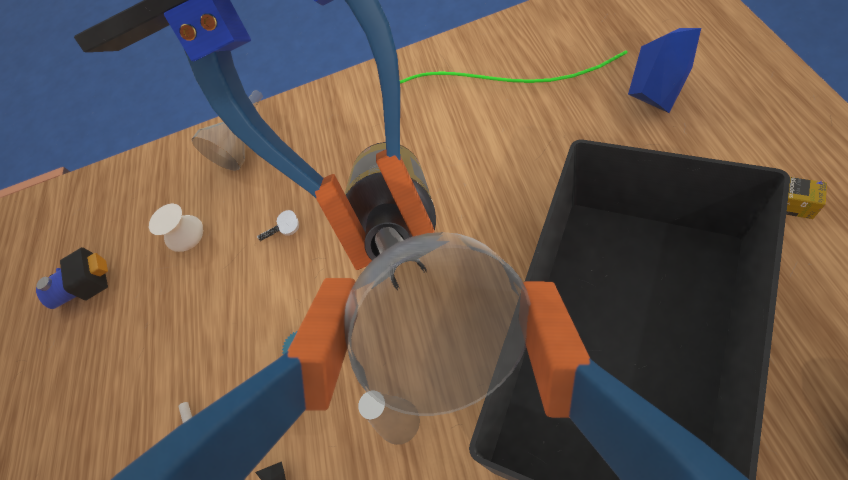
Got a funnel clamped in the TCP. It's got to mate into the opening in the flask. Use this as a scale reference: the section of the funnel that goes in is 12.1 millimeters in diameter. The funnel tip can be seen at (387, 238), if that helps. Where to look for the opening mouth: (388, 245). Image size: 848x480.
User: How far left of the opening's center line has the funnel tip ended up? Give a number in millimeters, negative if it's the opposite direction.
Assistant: +0.4

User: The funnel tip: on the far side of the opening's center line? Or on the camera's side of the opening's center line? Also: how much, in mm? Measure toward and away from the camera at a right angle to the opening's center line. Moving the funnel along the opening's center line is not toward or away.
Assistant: 5.1 mm to the camera's side

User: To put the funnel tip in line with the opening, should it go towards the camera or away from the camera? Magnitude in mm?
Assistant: 5.1 mm away

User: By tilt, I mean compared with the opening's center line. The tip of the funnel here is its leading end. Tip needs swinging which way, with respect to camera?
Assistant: Toward the camera.

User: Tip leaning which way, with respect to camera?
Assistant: Away from the camera.

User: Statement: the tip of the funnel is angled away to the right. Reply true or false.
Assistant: false

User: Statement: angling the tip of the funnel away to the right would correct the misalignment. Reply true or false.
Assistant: true

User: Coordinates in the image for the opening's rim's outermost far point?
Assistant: (388, 261)

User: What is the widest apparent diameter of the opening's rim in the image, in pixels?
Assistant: 35

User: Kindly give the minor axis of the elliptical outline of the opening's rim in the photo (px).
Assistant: 32

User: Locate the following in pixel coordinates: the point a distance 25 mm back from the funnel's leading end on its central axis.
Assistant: (400, 260)

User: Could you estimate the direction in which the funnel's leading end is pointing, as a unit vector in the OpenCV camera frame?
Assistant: [-0.25, -0.32, 0.91]

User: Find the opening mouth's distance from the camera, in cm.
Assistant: 20.3 cm

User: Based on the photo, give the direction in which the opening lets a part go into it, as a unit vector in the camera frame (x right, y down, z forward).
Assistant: [-0.07, -0.35, 0.93]

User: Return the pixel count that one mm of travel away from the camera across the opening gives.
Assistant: 2.2

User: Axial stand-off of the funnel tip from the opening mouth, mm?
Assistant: 5.7 mm

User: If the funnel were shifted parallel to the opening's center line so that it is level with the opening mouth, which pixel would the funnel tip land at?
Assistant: (387, 233)

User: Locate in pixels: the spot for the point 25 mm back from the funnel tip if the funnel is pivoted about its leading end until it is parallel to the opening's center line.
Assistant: (387, 263)
